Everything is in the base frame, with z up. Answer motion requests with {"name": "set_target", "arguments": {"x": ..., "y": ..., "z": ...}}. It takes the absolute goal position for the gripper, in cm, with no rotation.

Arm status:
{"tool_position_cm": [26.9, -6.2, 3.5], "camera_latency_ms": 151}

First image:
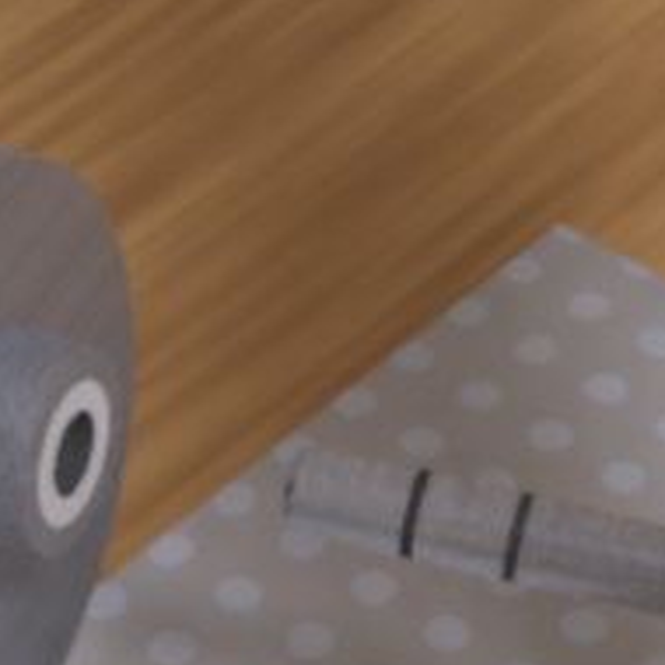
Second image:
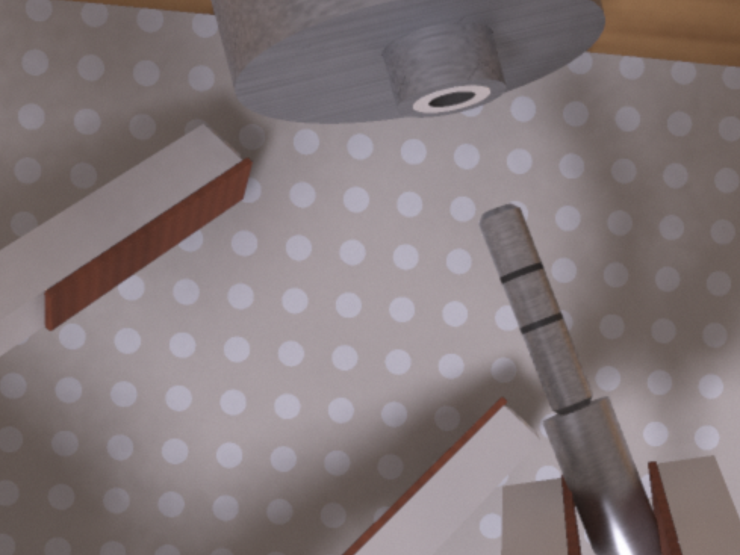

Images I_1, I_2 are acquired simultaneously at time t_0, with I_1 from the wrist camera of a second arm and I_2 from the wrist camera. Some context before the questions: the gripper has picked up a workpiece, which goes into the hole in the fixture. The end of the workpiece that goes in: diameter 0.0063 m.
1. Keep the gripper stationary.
{"name": "set_target", "arguments": {"x": 26.9, "y": -6.2, "z": 3.5}}
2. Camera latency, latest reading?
151 ms
